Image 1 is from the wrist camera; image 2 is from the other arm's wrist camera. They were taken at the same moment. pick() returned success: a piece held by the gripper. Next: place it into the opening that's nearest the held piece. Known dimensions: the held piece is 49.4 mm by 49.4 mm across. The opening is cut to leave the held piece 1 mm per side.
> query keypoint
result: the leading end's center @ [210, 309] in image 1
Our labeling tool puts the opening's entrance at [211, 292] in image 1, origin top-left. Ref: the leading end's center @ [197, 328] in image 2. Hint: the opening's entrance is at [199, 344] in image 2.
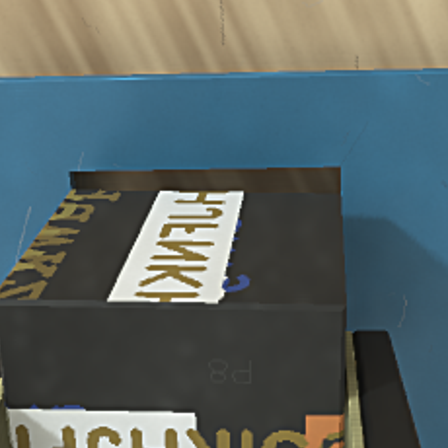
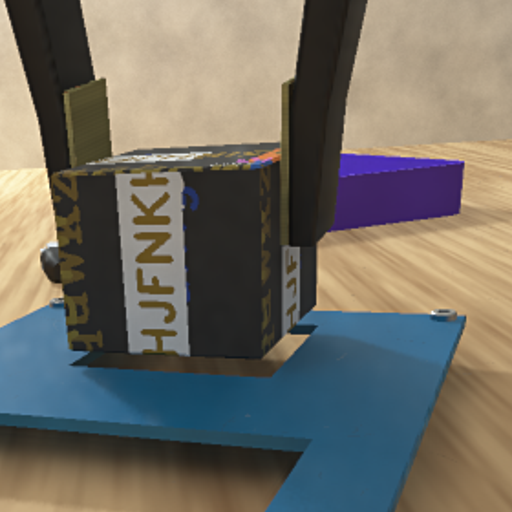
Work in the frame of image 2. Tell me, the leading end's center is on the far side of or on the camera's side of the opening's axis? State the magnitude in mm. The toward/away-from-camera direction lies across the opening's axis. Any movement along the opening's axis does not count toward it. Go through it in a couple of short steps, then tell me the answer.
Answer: Image 2: leading end at [197, 328], opening at [199, 344]
Image 1: leading end at [210, 309], opening at [211, 292]
Let g be the gap along the axis, d the offset away from image 2's camera, and s the offset to the right in image 2
s ≈ -0.3 mm
In image 2 it looks 4.1 mm out along the axis: 0.97 g + 0.25 d = 4.1
In image 1 it looks 3.3 mm out along the axis: 0.47 g - 0.73 d - 0.49 s = 3.3
Solving: g = 4.6 mm, d = -1.4 mm
Answer: camera's side, 1.4 mm
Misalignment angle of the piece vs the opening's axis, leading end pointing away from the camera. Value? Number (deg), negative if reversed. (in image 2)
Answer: 1
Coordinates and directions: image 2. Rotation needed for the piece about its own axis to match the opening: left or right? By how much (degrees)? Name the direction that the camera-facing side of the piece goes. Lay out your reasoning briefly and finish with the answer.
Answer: Across its leading end, its midline runs from [113, 325] to [289, 331]
Matched to the opening, that would run from [112, 326] to [290, 330]
So it's rolled about 1° left
Answer: right, 1 degree
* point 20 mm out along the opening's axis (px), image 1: [199, 344]
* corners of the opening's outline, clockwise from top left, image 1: [68, 171], [341, 166], [342, 402], [95, 405]
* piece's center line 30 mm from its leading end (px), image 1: [186, 404]
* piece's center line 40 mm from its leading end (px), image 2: [190, 162]
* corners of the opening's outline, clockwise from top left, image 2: [67, 365], [143, 318], [318, 325], [270, 378]
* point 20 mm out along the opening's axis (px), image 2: [197, 266]
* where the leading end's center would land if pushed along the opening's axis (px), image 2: [197, 345]
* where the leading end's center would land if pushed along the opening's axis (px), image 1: [212, 298]
